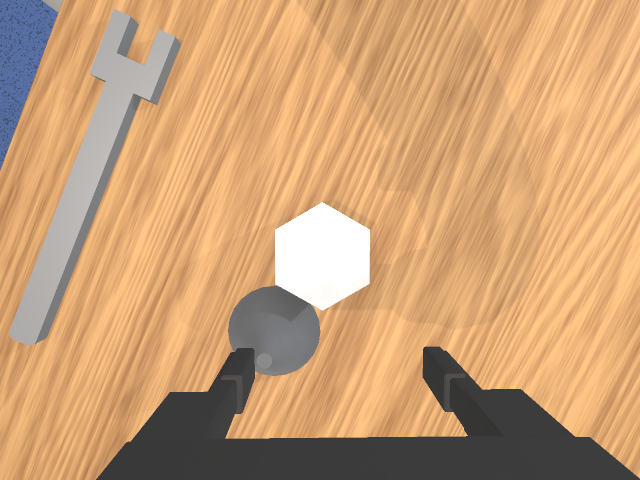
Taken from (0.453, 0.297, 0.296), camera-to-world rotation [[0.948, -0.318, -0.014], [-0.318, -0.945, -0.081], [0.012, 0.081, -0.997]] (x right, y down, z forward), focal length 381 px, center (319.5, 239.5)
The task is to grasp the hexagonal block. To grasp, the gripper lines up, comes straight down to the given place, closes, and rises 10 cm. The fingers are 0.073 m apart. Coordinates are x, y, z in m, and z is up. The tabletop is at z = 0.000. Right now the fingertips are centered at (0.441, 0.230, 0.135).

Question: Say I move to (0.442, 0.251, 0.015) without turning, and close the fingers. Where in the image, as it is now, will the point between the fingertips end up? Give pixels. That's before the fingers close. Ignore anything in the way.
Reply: (321, 272)

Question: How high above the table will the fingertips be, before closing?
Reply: 0.015 m

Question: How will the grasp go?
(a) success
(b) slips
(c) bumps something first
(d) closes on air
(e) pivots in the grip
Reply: a

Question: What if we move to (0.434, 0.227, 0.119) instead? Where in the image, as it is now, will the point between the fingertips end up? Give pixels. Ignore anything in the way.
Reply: (324, 361)

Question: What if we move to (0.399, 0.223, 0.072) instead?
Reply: (270, 353)

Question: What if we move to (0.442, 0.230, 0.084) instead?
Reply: (335, 326)

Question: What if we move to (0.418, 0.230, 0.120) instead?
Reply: (290, 365)

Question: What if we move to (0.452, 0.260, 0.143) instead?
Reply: (343, 296)

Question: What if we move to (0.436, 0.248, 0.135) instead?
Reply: (315, 329)

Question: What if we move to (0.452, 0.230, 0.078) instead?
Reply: (350, 318)

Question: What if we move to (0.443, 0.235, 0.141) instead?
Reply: (339, 357)
